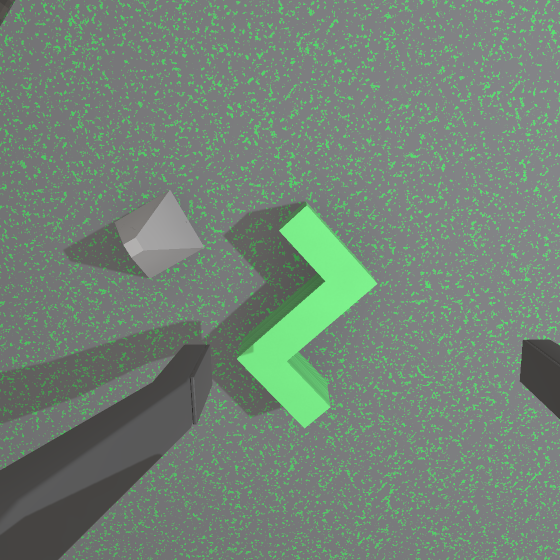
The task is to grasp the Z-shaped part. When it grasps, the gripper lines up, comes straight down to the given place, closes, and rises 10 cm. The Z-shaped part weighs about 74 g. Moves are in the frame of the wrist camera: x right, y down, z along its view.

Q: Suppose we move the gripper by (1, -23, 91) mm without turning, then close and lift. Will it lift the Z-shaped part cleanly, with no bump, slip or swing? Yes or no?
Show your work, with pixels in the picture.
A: Open fingertips: (239, 285) and (433, 281)
Their height above the table: 37 mm
Way in: clear.
Between the pads: nothing. They close 4 mm short of it.
Answer: No

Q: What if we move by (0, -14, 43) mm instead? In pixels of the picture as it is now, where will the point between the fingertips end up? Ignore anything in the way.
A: (345, 306)

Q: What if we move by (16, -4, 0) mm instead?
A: (419, 348)

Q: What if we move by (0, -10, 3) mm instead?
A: (362, 327)

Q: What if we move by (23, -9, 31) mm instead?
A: (416, 322)

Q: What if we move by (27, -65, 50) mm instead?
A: (413, 175)

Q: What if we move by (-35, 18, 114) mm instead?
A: (260, 363)
